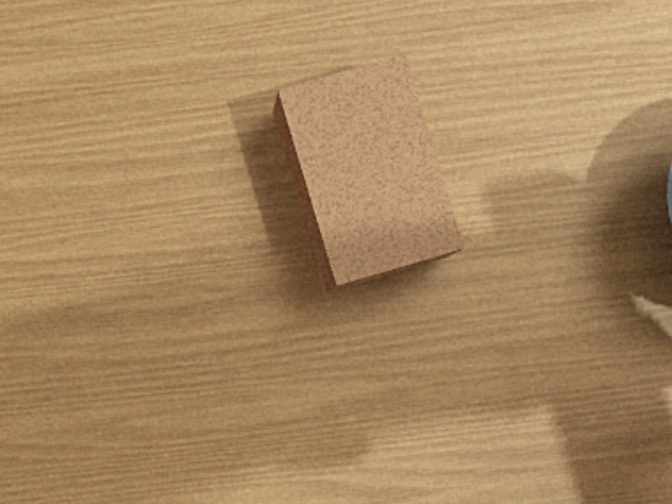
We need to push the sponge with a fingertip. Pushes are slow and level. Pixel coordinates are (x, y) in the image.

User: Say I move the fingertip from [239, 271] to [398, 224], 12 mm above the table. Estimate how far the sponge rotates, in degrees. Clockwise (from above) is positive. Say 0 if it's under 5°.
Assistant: -39
